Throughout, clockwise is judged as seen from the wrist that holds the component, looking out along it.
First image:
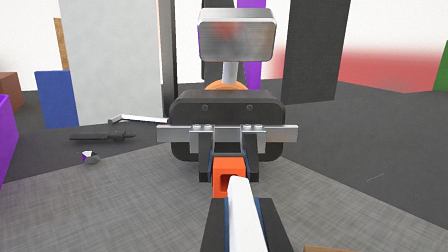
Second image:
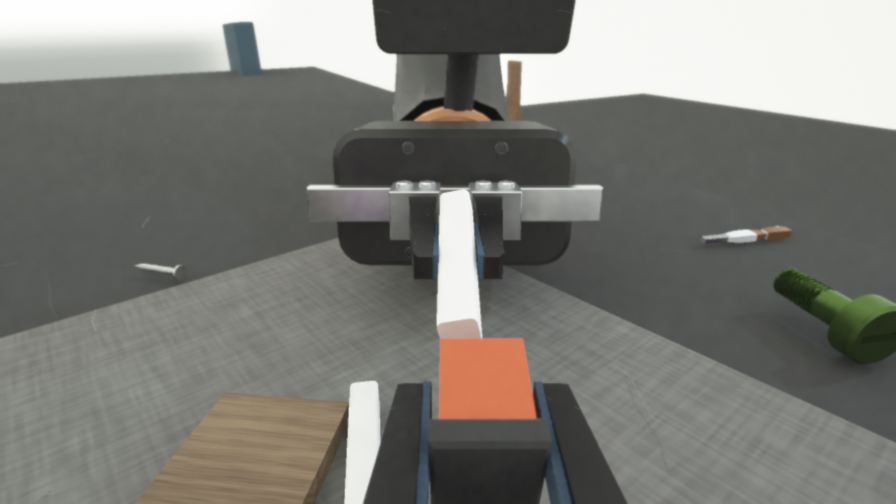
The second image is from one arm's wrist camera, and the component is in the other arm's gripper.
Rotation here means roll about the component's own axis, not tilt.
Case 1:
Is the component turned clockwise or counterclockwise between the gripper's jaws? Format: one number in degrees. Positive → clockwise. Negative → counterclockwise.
+12

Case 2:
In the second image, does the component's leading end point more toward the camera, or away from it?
toward
